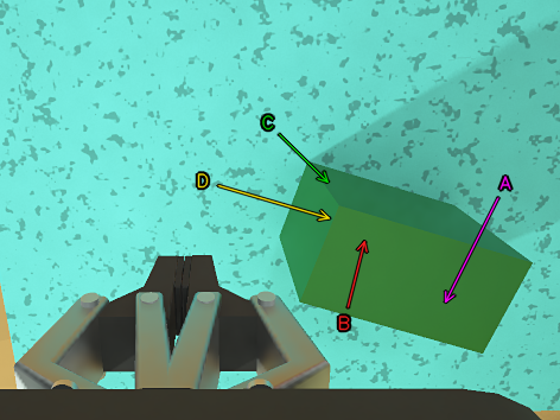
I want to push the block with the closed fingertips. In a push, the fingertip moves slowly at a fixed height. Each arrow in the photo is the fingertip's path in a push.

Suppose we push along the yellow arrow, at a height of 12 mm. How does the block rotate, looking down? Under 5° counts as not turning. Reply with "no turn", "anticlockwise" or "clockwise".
no turn
